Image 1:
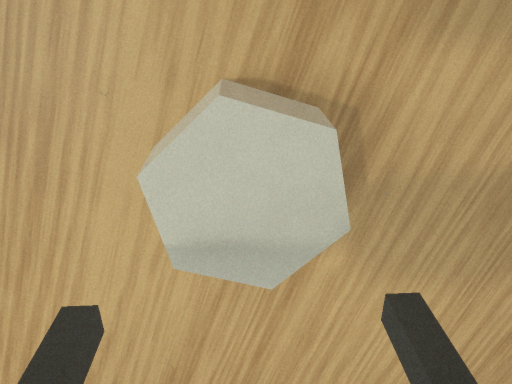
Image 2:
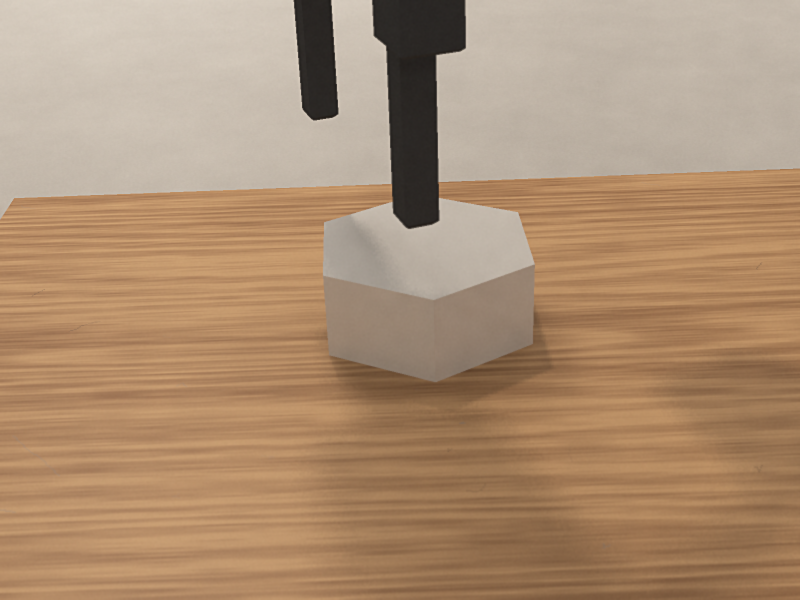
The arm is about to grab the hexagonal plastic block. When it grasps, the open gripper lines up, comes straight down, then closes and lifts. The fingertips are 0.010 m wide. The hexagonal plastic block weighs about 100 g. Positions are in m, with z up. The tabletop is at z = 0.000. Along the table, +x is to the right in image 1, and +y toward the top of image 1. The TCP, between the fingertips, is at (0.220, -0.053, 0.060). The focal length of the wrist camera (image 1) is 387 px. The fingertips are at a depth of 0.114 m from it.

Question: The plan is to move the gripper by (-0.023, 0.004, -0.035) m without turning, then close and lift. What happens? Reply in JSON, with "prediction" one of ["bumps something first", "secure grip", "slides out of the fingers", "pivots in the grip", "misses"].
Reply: {"prediction": "bumps something first"}

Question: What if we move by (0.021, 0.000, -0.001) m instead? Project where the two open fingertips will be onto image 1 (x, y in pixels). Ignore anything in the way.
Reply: (175, 310) and (448, 299)

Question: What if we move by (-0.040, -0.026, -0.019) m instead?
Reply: (17, 333) and (245, 324)
